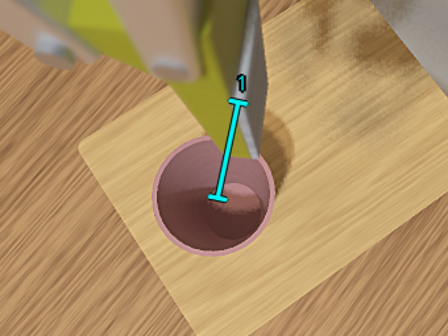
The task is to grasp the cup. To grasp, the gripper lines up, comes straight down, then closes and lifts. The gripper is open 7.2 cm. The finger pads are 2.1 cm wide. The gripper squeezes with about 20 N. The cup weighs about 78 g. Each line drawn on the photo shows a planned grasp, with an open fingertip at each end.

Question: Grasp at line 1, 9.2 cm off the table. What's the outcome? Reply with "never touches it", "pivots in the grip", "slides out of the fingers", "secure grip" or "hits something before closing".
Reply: secure grip
